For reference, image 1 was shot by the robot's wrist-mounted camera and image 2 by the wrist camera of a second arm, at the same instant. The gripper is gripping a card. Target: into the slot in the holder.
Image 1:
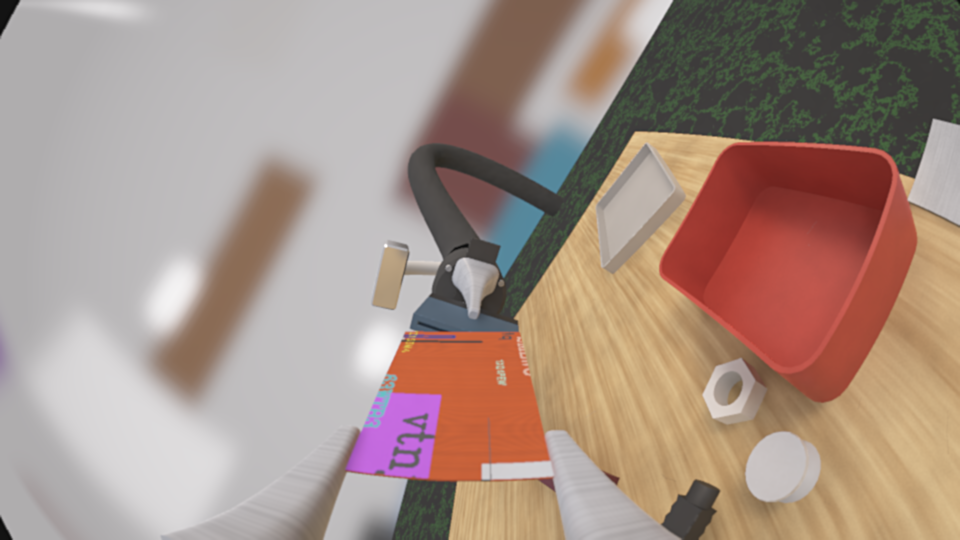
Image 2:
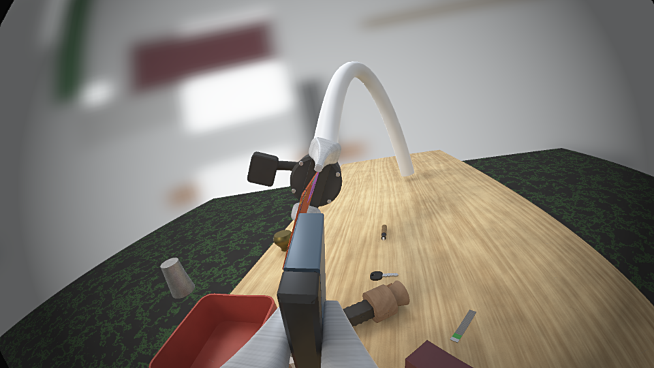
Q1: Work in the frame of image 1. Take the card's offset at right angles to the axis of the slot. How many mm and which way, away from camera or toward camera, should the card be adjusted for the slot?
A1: 15.8 mm away from the camera.
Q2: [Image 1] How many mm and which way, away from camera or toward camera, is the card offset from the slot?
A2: 15.8 mm toward the camera.
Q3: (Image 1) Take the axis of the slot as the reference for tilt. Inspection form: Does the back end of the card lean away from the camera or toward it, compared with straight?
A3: The back end leans 3° away from the camera.
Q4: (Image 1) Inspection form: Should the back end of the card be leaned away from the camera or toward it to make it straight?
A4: The back end should be leaned 3° toward the camera.
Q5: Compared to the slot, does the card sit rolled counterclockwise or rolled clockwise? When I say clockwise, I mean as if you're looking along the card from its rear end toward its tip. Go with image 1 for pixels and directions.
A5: Counterclockwise
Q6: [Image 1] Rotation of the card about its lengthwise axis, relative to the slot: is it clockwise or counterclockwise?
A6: Counterclockwise
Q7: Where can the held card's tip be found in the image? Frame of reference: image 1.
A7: (462, 332)
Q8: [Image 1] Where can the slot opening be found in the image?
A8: (463, 338)
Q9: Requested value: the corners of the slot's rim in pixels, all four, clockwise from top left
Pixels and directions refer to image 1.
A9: (419, 322), (510, 351), (508, 354), (418, 325)
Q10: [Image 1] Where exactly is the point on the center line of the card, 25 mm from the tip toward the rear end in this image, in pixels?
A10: (459, 360)
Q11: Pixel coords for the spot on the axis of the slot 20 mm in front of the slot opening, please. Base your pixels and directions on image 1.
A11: (458, 353)
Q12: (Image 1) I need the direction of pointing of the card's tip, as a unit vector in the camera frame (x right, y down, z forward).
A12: [-0.02, -0.29, 0.96]
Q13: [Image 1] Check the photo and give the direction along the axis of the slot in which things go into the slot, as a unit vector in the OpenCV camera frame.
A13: [0.06, -0.21, 0.98]
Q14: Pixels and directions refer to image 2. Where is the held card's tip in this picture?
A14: (291, 235)
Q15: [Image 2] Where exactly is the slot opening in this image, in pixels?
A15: (314, 270)
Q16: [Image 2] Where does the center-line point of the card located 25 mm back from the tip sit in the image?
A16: (299, 219)
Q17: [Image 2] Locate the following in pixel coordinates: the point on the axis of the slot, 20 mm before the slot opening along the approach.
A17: (316, 247)
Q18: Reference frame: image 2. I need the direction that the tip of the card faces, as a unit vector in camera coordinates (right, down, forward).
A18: [-0.05, 0.25, -0.97]
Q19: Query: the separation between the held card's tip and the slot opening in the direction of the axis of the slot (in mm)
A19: 30.4 mm
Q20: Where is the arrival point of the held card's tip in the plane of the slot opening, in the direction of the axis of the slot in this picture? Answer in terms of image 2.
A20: (282, 267)
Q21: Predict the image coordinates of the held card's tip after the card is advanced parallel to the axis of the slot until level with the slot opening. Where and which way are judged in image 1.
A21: (469, 312)
